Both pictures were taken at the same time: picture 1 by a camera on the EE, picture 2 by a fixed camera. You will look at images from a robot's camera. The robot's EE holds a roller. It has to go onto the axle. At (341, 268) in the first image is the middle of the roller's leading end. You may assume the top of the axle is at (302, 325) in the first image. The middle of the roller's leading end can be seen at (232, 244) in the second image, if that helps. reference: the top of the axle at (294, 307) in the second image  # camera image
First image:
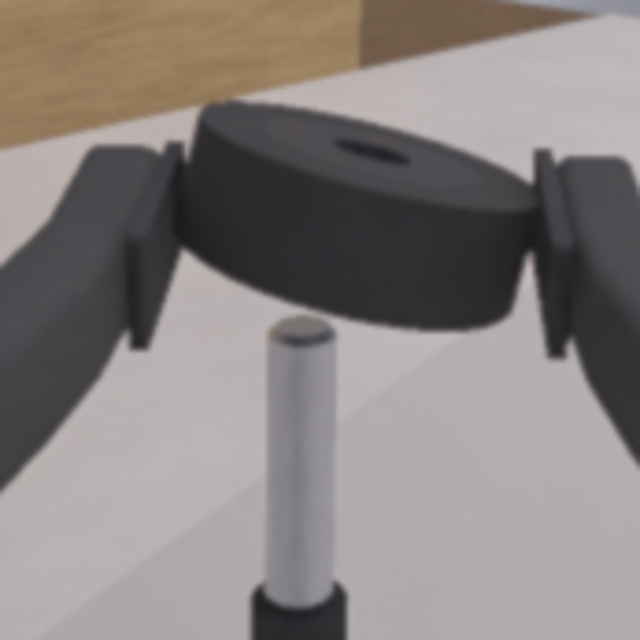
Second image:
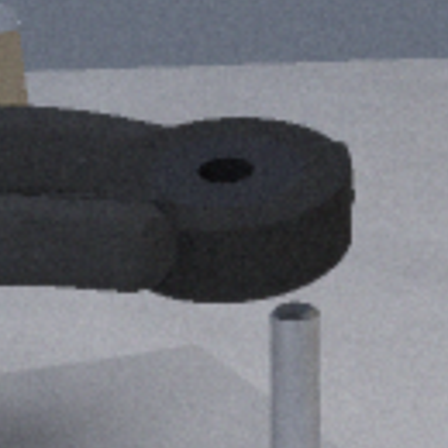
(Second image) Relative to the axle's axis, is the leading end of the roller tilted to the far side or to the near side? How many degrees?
Far side, 14°
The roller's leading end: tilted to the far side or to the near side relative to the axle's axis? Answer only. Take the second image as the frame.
Far side
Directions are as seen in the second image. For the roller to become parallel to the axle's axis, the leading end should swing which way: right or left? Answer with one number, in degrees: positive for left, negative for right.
3
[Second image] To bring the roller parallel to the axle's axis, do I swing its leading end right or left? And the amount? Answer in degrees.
Left, 3°
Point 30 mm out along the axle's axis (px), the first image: (306, 41)
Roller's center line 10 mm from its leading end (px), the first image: (367, 170)
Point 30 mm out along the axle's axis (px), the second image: (294, 102)
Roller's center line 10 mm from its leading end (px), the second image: (227, 182)
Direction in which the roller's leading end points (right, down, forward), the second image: [0.02, 0.84, 0.54]
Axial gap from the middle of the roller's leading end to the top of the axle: 9.2 mm
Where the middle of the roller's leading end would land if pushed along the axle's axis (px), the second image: (232, 305)
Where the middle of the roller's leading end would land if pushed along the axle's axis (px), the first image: (340, 357)
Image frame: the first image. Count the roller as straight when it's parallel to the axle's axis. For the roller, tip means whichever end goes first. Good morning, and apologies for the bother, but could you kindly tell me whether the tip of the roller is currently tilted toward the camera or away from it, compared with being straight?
Toward
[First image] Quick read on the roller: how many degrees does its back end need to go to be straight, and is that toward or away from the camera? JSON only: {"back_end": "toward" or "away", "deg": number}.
{"back_end": "toward", "deg": 5}
